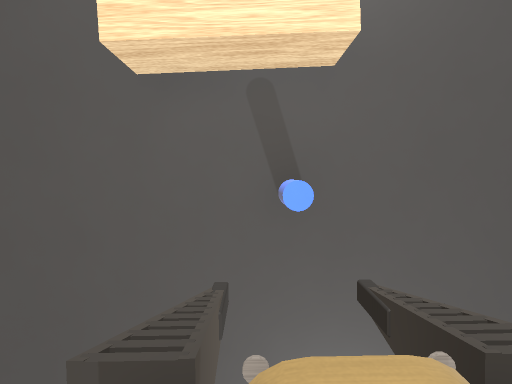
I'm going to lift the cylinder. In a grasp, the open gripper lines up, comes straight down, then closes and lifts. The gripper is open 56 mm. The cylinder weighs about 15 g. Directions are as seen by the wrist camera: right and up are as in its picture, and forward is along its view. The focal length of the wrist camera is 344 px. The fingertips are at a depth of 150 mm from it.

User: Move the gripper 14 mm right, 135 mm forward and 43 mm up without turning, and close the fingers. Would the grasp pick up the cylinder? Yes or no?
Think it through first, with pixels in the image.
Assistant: Open fingertips: [258, 192] and [325, 191]
Their height above the table: 10 mm
Way in: clear.
The fingers overlap it by 32 mm from their tips.
Width at the pads: 22 mm
Once gripped, the pads press on it head-on.
Weight: about 15 g
Center of mass: [294, 194], 1 mm horizontally from the middle of where it's gripped
The pads can hold that.
Answer: Yes

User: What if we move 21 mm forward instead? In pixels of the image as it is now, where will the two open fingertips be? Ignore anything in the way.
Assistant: [232, 280] and [344, 279]

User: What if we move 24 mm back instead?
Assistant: [223, 312] and [376, 309]
